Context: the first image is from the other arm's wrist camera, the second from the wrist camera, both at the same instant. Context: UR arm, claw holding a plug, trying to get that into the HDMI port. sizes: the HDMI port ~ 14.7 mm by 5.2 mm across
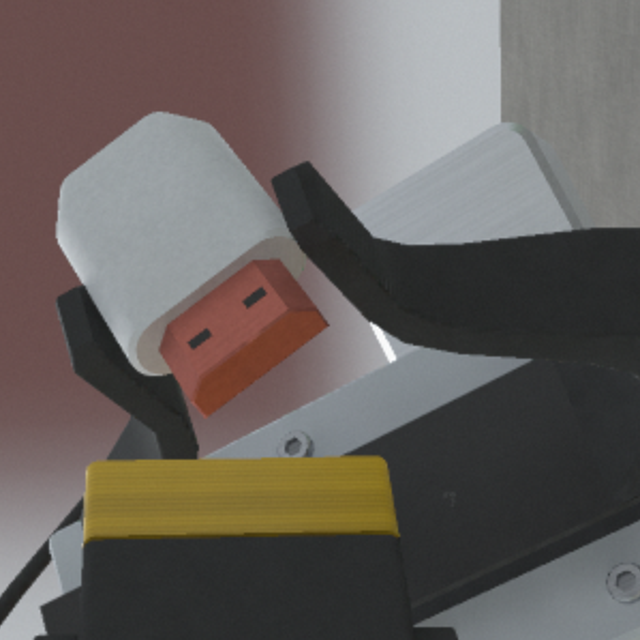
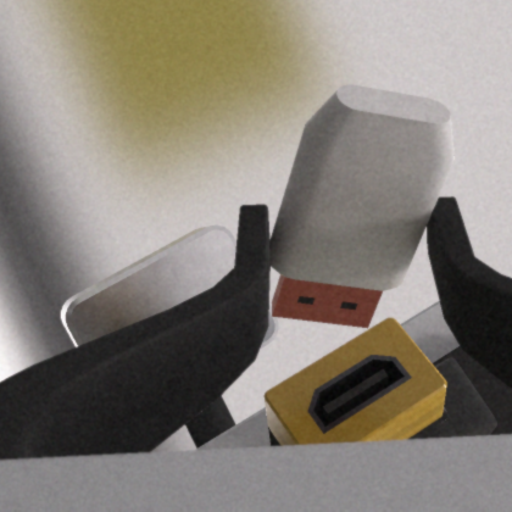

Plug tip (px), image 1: (256, 359)
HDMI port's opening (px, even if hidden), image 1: (236, 527)
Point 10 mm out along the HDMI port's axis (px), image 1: (232, 456)
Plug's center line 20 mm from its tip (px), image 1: (178, 247)
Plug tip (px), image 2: (319, 311)
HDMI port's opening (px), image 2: (355, 388)
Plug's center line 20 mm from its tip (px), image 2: (356, 209)
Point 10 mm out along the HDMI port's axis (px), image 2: (356, 356)
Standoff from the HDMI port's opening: 17 mm
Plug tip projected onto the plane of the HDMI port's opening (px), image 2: (321, 368)
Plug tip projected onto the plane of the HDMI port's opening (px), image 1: (266, 471)

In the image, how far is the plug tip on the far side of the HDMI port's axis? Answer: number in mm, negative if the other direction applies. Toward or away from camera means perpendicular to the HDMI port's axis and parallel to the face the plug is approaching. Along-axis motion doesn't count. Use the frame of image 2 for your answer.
4

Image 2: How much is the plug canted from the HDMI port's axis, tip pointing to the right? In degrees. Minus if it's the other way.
-16

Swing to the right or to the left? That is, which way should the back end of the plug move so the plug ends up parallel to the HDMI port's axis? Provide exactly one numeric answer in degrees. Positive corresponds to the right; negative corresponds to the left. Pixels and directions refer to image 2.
-16

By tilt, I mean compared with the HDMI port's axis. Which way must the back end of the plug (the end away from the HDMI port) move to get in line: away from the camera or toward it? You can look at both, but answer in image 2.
Toward it

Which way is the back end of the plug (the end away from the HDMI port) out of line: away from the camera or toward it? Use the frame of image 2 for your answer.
Away from the camera

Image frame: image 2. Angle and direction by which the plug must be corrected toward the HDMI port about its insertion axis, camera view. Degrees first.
31° counterclockwise
